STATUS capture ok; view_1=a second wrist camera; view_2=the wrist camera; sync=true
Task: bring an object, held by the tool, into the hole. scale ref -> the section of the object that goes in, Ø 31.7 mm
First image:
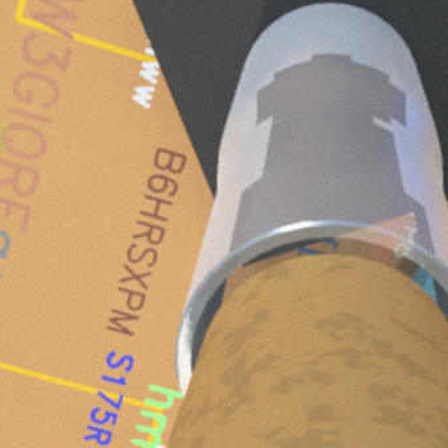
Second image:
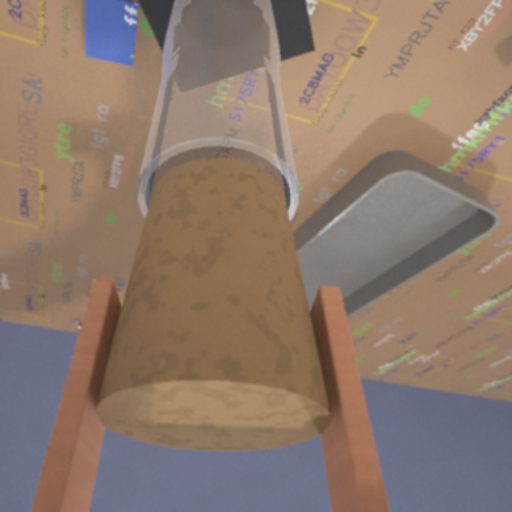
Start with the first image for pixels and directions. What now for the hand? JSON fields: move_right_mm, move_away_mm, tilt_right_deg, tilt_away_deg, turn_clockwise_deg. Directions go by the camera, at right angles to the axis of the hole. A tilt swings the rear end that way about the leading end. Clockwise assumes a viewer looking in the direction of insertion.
{"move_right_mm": 0.1, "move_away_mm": 0.1, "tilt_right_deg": 0, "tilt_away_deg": 0, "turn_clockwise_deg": 0}
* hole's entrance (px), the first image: [330, 366]
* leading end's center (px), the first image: [329, 372]
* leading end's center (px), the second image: [217, 209]
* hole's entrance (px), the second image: [217, 203]
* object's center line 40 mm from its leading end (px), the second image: [212, 407]
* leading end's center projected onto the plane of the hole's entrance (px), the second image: [217, 203]
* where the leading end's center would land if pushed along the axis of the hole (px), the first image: [329, 365]

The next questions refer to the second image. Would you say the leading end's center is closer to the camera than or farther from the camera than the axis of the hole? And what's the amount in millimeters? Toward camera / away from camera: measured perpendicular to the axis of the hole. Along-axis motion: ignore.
farther, 0.1 mm

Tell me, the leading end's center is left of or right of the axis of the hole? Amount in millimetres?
right, 0.1 mm
